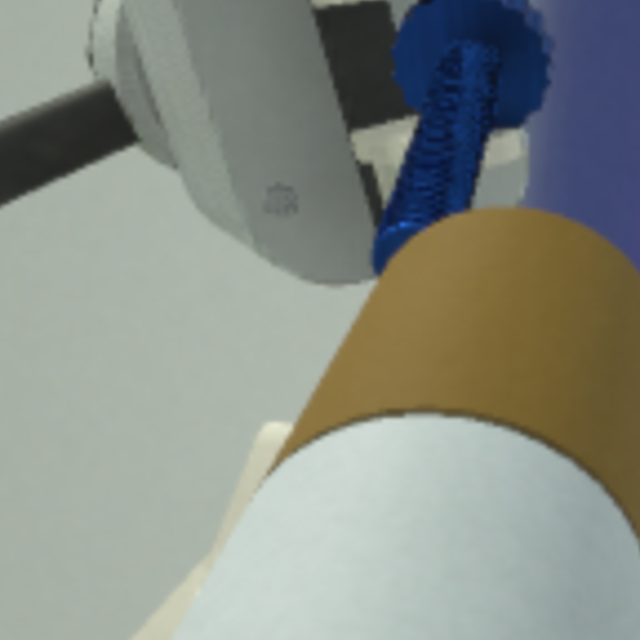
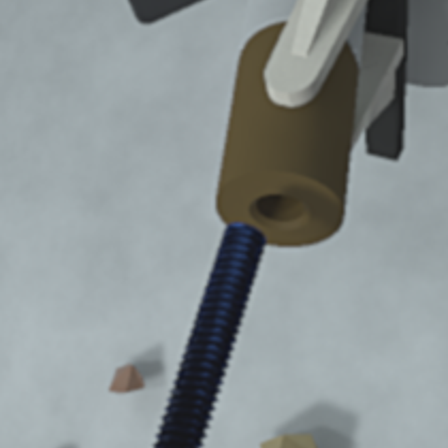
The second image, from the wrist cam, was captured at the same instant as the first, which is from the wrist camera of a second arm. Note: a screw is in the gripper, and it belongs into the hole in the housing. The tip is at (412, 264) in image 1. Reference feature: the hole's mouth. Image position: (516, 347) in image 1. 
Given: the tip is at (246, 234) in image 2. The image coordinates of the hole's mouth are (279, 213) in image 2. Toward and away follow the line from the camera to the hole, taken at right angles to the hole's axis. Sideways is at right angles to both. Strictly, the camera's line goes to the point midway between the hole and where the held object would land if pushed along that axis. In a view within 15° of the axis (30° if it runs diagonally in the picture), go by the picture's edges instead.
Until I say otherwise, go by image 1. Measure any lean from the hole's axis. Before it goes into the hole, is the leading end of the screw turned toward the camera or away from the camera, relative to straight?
away

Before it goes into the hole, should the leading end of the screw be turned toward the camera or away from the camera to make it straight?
toward

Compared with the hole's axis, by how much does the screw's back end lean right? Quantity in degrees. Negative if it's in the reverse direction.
-5
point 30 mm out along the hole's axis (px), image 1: (553, 221)
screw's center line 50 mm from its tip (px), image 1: (475, 56)
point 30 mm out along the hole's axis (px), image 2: (260, 357)
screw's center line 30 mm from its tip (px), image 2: (194, 394)
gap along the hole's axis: 12 mm
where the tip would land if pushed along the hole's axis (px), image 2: (254, 177)
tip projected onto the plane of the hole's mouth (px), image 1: (384, 317)
